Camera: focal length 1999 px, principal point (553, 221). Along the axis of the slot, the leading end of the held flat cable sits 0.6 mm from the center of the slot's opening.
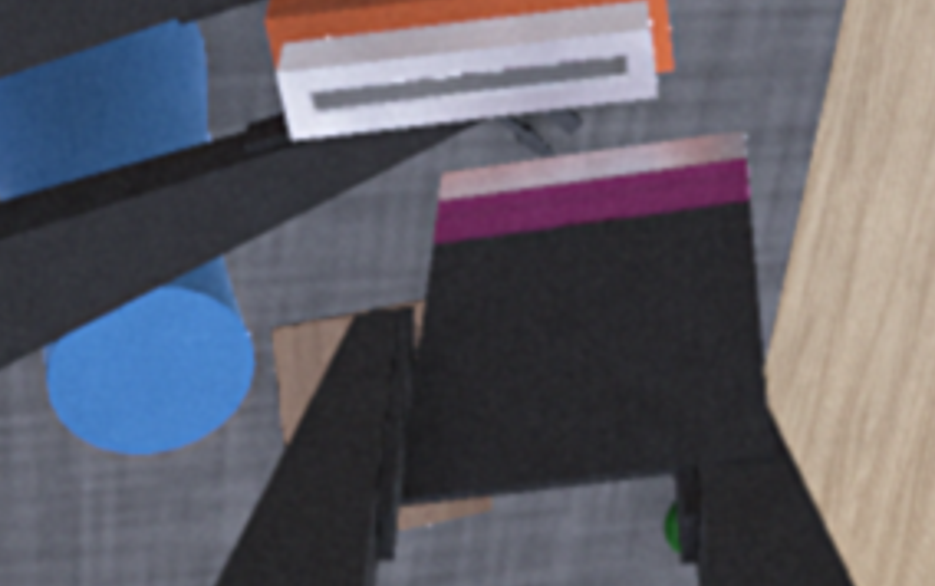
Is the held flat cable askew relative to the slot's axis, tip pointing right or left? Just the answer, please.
Right
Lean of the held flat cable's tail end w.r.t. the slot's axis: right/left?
Left
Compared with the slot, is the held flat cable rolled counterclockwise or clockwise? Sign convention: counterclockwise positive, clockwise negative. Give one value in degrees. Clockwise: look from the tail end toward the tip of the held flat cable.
3
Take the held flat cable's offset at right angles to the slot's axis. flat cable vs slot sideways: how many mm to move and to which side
10 mm, left
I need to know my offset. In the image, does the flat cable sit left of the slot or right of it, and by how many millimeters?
Right of it, 10 mm
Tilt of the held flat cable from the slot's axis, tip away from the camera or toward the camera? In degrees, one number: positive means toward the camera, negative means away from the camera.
0
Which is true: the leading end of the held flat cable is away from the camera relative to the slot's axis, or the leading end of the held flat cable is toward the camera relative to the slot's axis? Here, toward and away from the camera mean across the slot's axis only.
Away
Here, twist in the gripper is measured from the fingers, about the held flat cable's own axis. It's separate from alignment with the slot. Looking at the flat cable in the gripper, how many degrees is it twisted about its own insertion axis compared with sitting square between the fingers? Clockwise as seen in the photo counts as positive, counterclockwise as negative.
-11°
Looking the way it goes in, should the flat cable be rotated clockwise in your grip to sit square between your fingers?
Yes
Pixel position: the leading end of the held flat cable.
(593, 158)
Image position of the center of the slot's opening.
(467, 85)
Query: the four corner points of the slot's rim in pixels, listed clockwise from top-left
(309, 94), (624, 57), (627, 76), (313, 113)
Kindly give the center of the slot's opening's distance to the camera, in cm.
16.1 cm
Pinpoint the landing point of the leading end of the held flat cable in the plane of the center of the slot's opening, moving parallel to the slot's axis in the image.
(592, 154)
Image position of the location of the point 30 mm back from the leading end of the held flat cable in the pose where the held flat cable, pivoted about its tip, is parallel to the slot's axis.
(601, 385)
